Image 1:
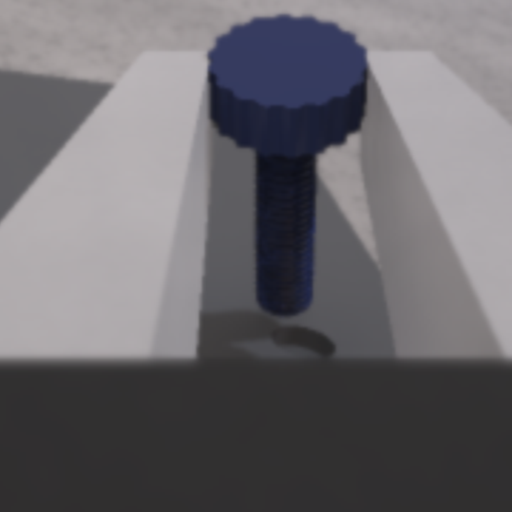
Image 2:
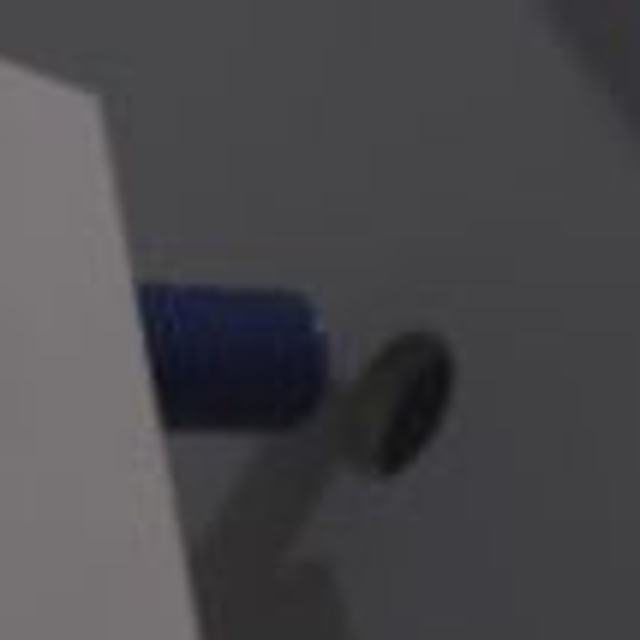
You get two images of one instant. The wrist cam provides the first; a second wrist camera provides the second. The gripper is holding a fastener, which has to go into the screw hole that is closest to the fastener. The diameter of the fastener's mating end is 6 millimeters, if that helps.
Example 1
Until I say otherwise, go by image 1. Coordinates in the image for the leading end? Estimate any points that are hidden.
[284, 297]
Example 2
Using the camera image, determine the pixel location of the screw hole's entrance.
[303, 341]
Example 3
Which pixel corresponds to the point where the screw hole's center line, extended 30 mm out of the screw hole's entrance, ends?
[371, 58]
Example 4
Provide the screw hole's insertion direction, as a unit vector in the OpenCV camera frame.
[-0.20, 0.94, 0.28]
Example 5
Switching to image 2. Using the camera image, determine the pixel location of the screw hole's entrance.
[396, 404]
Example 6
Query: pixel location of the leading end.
[287, 361]
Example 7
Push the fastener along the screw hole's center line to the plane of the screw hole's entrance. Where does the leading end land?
[343, 393]
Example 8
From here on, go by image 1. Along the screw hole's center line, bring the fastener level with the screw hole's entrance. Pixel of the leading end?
[277, 325]
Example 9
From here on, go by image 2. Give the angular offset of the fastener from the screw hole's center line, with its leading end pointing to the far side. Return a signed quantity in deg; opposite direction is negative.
10
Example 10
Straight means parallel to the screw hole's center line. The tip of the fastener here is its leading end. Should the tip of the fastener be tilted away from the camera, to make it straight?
No
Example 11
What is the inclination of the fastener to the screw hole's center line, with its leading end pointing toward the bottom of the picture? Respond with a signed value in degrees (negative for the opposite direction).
-20
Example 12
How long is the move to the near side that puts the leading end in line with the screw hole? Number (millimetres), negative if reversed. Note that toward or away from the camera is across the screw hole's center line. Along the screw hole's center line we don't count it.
3.7
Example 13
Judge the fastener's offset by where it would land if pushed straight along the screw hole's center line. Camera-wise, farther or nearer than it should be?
Farther
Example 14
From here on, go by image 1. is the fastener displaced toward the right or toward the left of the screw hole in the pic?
toward the left
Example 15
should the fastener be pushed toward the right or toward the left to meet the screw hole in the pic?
toward the right
